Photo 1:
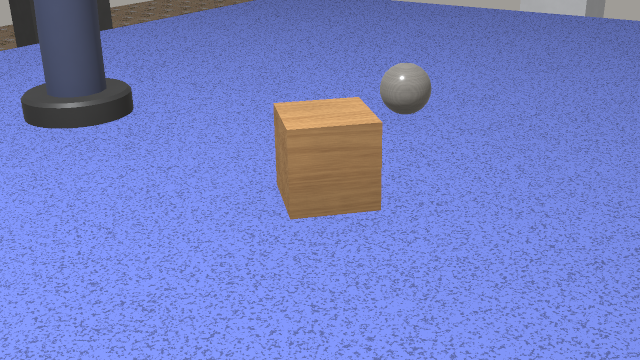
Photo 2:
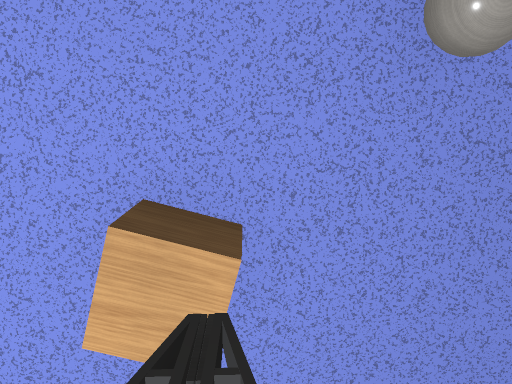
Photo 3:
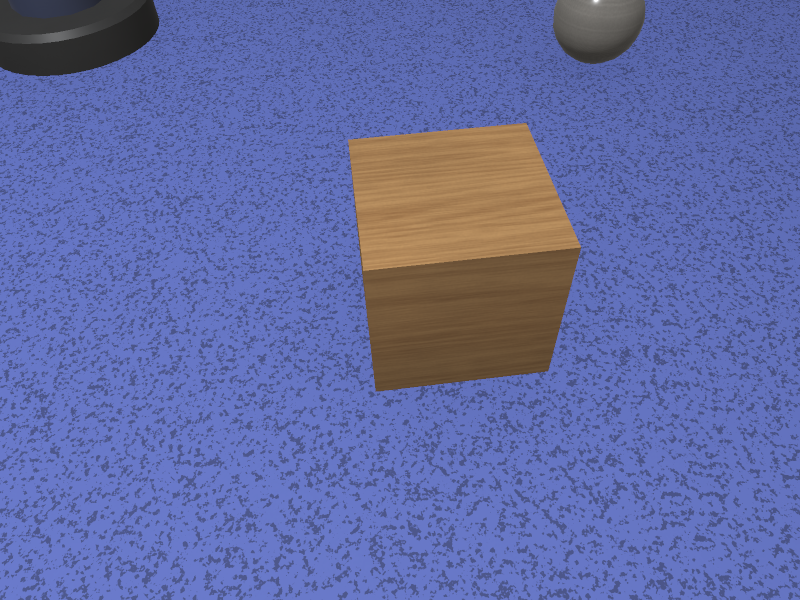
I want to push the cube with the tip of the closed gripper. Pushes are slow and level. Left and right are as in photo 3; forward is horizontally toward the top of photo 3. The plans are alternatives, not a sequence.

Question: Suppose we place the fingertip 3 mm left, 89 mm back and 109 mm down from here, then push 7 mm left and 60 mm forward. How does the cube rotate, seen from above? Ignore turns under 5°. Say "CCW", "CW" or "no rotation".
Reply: CCW

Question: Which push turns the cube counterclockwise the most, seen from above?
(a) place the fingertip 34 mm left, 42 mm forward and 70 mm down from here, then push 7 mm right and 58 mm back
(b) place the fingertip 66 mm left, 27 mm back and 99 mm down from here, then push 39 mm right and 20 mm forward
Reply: (a)

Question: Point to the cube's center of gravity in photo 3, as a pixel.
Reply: [450, 258]

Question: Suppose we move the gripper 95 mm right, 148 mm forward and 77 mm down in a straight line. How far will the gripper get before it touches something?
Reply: All the way

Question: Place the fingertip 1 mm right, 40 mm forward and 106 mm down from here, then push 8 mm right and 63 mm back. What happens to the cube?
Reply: It slides, and turns clockwise by about 25° (seen from above).

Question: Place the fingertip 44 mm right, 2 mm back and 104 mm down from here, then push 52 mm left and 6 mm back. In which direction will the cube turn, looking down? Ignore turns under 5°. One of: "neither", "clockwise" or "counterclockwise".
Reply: counterclockwise

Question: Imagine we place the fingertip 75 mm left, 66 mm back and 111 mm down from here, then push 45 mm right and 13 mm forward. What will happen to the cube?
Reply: It slides, and turns counterclockwise by about 25° (seen from above).

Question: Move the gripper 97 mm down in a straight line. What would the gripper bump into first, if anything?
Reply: The cube

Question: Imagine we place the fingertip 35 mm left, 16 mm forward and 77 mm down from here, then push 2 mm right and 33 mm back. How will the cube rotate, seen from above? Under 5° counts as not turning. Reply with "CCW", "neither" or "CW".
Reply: CCW

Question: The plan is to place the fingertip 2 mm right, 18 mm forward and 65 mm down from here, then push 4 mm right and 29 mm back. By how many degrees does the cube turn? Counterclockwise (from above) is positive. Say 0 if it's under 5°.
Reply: -12

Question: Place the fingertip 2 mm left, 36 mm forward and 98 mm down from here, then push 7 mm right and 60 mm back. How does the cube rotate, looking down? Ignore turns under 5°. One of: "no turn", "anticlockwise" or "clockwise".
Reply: clockwise

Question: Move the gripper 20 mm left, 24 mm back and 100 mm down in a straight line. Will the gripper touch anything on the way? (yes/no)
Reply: yes
